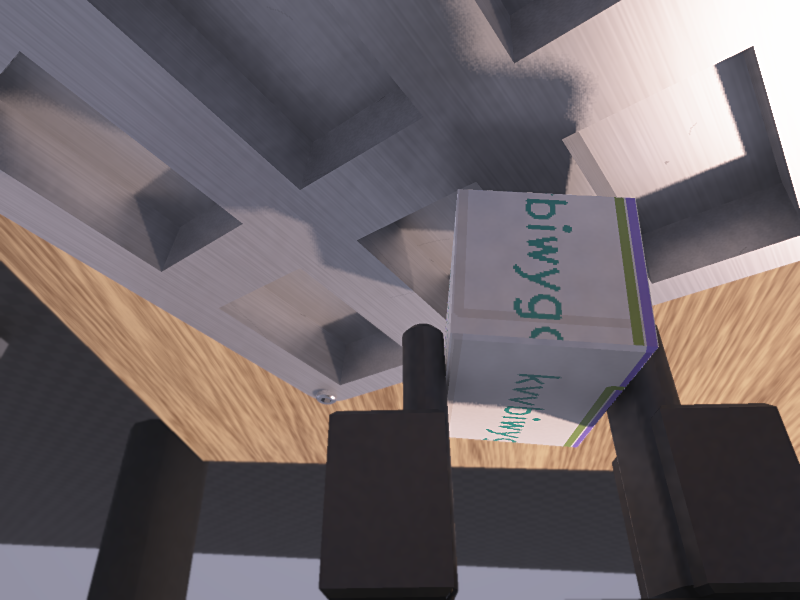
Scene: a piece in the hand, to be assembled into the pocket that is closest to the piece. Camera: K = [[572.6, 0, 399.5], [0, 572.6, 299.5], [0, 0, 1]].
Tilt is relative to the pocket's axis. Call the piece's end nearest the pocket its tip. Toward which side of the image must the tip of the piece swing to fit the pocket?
Left

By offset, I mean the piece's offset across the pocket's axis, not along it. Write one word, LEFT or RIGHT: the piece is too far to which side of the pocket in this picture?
RIGHT

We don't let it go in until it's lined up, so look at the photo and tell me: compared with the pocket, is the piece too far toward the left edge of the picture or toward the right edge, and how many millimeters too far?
Toward the right edge, 10.6 mm

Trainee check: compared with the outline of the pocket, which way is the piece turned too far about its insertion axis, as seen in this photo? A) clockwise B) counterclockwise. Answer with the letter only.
A

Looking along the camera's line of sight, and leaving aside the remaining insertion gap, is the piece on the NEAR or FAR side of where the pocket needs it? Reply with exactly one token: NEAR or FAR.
NEAR

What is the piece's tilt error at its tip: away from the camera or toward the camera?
The tip is off by 6° toward the camera.
